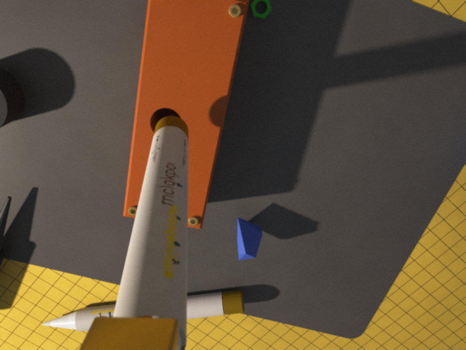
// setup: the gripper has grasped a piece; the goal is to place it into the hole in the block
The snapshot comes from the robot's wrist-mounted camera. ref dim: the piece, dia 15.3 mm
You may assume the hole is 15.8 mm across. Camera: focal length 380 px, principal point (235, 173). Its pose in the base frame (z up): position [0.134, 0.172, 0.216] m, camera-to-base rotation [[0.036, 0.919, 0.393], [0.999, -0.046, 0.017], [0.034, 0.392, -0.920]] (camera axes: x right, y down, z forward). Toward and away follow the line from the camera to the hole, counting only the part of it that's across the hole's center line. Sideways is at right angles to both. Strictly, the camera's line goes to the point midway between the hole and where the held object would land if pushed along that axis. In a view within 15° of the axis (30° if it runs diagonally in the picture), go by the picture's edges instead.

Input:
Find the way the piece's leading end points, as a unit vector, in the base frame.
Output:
[-0.08, -0.07, -0.99]
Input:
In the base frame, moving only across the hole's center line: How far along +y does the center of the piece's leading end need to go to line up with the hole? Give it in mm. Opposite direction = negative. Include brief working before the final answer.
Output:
Move right ≈ -3.9 mm, along [0.49, 0.87, 0.00]
Move to the far side ≈ 2.0 mm, along [0.87, -0.49, 0.00]
y: -3.9 × 0.87 + 2.0 × -0.49 = -4.4 mm
So: -4.4
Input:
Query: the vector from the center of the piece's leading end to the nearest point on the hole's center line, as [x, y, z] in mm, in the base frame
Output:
[-0.1, -4.4, 0.0]
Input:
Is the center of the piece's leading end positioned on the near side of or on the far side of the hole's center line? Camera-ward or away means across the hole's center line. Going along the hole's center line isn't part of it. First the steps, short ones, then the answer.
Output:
Leading end at (172, 130), hole at (166, 123)
Gap along the axis ≈ 12.4 mm
Pushed straight in, it lands at (175, 123)
Its miss has a component of 3.9 px to the near side
Scale that way ≈ 1.93 px/mm
Offset = 3.9 / 1.93 = 2.0 mm
So: near side
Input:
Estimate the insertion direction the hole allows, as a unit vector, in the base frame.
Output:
[0.00, 0.00, -1.00]
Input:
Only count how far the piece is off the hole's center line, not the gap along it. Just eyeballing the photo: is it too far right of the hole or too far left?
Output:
It's too far right.
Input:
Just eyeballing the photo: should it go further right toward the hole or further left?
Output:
It should go further left.
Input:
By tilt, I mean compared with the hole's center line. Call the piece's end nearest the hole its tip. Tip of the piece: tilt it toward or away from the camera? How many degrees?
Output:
Away, 2°
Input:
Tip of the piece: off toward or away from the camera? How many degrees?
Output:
Toward, 2°
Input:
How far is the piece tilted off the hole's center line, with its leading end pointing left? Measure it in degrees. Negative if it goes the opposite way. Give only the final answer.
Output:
6
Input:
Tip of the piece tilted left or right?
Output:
Left
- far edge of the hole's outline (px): (160, 137)
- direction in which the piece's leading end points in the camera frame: [-0.11, -0.46, 0.88]
